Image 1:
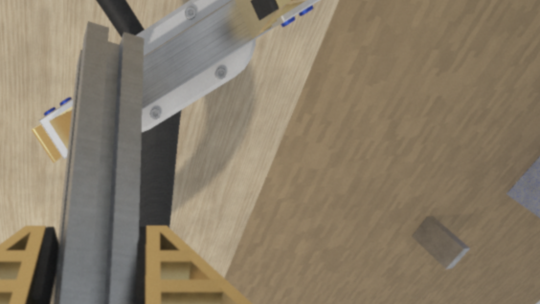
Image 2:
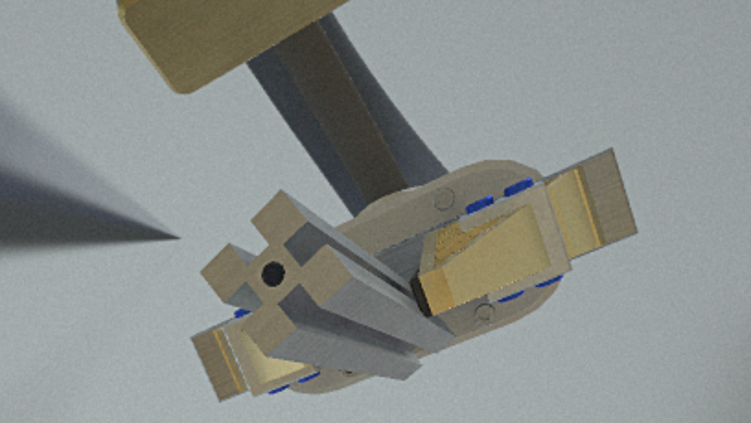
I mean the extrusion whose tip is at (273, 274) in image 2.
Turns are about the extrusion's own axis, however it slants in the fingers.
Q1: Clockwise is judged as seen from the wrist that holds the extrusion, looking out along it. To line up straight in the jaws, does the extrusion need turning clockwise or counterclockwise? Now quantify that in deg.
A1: 20 degrees counterclockwise
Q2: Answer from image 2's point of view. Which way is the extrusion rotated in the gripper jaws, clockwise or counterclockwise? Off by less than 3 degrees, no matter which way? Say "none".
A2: counterclockwise
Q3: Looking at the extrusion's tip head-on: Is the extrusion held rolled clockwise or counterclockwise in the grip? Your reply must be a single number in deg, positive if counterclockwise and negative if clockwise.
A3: 20
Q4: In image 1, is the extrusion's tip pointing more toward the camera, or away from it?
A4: away
